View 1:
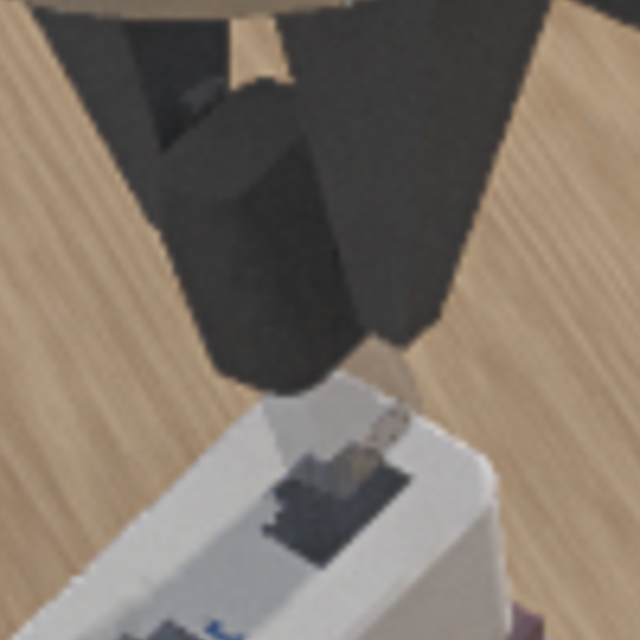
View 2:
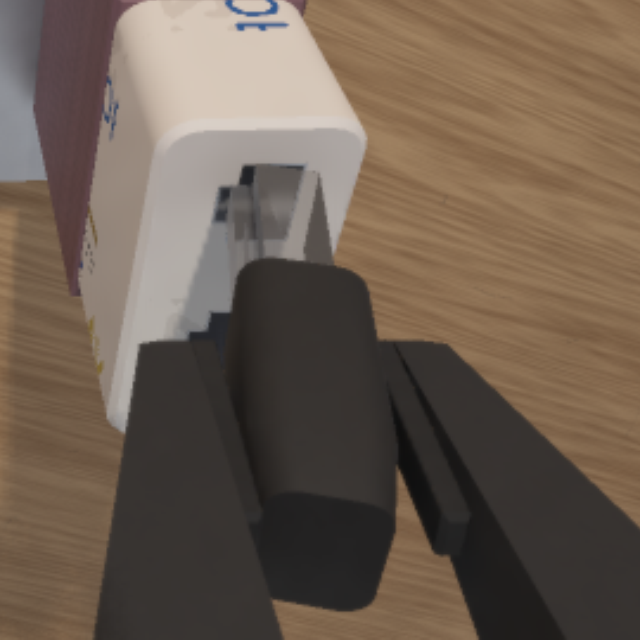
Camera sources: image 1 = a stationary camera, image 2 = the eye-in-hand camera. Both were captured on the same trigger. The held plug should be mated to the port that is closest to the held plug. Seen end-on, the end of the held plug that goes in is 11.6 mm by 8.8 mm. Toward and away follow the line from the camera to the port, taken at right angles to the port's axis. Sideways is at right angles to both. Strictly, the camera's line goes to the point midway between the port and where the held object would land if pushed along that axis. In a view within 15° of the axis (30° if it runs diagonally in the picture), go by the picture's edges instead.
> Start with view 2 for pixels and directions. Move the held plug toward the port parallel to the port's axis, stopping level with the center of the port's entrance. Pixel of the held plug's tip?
(268, 178)

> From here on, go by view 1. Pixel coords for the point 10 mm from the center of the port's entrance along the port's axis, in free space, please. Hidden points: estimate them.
(325, 437)

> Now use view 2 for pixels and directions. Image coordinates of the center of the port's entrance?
(265, 203)

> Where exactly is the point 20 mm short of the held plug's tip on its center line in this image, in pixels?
(298, 365)

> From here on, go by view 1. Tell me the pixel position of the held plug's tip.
(358, 447)

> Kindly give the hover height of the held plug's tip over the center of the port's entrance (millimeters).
4 mm

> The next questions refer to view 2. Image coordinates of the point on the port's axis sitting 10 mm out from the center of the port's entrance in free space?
(295, 276)

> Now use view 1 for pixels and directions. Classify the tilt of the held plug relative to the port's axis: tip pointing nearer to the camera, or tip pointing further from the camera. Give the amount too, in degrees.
Nearer, 11 degrees

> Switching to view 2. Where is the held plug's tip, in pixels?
(280, 205)

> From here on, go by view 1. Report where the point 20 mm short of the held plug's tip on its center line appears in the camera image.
(296, 284)

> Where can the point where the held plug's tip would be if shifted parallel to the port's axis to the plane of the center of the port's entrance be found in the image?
(362, 473)

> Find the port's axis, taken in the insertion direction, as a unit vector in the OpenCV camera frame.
[-0.02, 0.66, 0.75]

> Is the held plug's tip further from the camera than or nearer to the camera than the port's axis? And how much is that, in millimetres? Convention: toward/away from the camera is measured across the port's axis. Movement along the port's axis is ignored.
Further, 3 mm

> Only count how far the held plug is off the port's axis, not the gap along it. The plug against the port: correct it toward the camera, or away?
toward the camera

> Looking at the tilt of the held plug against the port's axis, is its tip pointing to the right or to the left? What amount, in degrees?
Right, 9 degrees

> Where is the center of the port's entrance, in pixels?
(336, 504)

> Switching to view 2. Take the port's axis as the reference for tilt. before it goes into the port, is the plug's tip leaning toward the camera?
no
